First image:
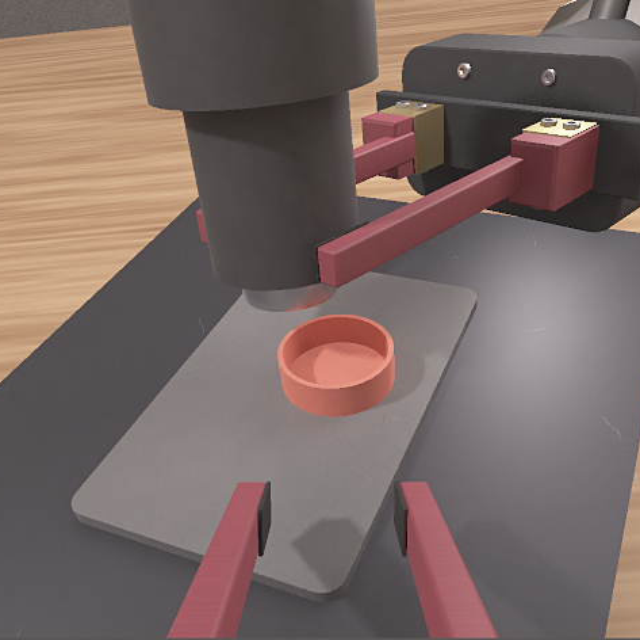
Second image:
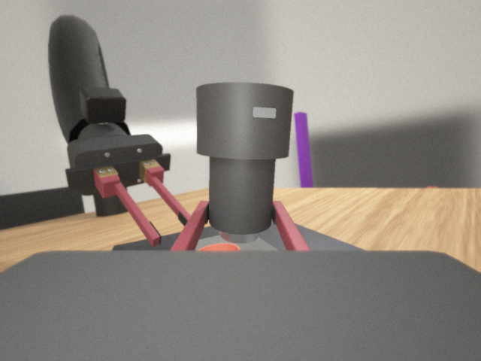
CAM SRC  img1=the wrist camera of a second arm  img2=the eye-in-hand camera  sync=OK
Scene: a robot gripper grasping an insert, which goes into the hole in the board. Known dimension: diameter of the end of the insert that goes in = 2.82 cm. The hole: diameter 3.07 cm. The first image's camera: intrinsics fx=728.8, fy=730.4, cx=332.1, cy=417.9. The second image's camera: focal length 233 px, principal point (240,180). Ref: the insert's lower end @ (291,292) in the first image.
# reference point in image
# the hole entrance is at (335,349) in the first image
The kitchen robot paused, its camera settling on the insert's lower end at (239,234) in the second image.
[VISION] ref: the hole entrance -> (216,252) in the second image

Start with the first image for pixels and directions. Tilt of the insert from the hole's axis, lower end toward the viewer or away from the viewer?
toward
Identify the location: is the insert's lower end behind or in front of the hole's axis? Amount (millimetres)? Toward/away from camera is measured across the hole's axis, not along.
behind, 14.4 mm
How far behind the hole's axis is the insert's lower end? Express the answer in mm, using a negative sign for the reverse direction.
+14.4
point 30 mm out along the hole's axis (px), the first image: (326,259)
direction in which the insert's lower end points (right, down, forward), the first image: [0.10, 0.83, 0.54]
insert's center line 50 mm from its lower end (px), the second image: (242,162)
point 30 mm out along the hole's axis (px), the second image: (211,210)
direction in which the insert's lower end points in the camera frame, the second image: [-0.04, 0.98, 0.22]
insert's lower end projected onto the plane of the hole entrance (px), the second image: (241,250)
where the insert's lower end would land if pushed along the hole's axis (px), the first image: (296,323)
